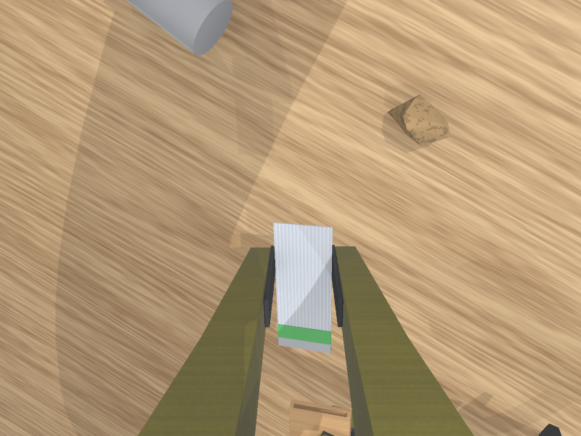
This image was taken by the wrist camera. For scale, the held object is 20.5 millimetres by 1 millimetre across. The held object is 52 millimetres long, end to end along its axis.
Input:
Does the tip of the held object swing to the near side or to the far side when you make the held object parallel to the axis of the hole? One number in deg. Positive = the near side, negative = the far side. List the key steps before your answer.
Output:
If it were straight, the held object would be seen about 50° from end-on
It's seen about 50° from end-on
Its back end leans 50 - 50 = 0°
Final answer: 0
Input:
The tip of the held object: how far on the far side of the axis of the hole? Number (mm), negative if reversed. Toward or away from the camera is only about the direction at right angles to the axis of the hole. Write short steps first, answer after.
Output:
Tip at x=304, y=348, hole at x=319, y=409
Gap along the axis ≈ 28.7 mm
Pushed straight in, it lands at x=306, y=404
Its miss has a component of 5.2 px to the far side
Scale that way ≈ 1.95 px/mm
Offset = 5.2 / 1.95 = 2.7 mm
Final answer: 2.7
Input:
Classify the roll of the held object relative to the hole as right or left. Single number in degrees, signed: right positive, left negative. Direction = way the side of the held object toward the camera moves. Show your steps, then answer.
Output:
Across its tip, its midline runs from x=278, y=344 to x=330, y=352
Matched to the hole, that would run from x=278, y=344 to x=330, y=352
So it's rolled about 0°
Final answer: 0
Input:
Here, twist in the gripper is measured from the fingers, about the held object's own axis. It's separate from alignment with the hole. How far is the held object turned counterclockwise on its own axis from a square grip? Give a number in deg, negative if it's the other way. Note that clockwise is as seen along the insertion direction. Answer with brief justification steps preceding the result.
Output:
Across its tip, its midline runs from x=278, y=344 to x=330, y=352
Square in the fingers, that would run from x=277, y=348 to x=331, y=348
So it's rolled about 13° clockwise
Final answer: -13
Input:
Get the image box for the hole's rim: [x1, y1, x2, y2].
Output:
[293, 402, 346, 416]
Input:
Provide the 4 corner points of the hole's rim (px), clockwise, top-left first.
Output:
x=294, y=402, x=346, y=412, x=346, y=416, x=293, y=407
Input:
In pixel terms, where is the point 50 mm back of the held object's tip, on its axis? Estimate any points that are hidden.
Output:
x=302, y=230
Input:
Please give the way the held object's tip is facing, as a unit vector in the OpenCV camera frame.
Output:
[0.03, 0.92, 0.39]
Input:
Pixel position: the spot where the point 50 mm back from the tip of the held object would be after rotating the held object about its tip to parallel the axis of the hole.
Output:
x=301, y=230
